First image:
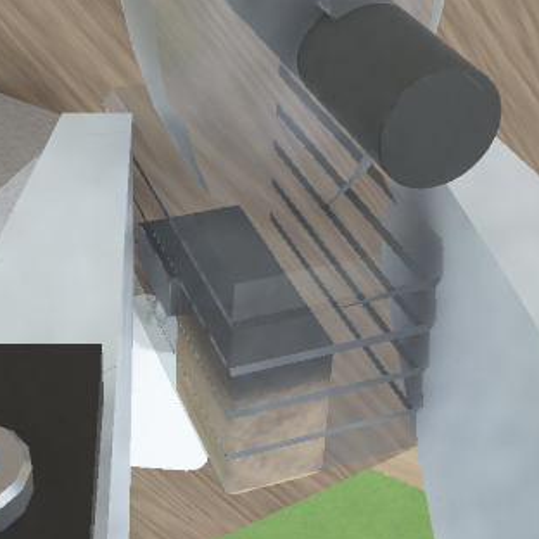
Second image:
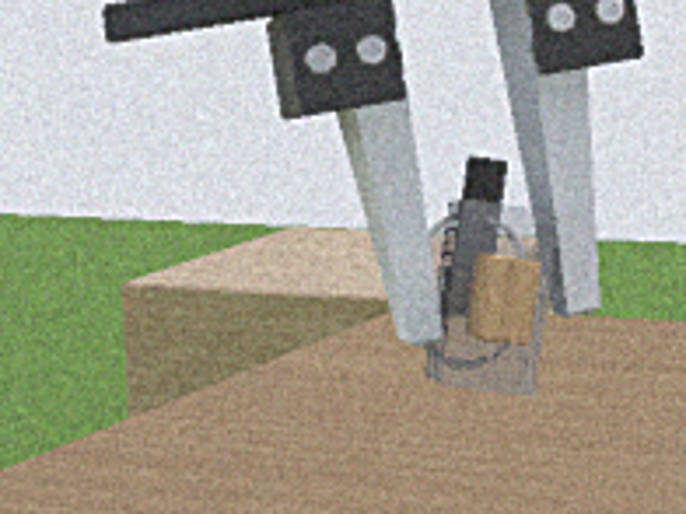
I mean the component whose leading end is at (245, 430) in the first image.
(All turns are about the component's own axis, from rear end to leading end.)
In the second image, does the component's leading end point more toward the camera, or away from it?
toward
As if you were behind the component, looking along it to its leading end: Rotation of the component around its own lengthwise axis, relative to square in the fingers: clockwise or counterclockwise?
counterclockwise
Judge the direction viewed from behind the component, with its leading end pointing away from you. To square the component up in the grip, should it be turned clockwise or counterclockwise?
clockwise
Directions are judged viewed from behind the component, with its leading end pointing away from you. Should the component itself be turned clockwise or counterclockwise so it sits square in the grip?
clockwise
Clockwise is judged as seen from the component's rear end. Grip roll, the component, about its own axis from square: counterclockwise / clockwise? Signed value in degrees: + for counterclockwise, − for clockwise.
+18
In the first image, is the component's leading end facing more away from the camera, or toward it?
away
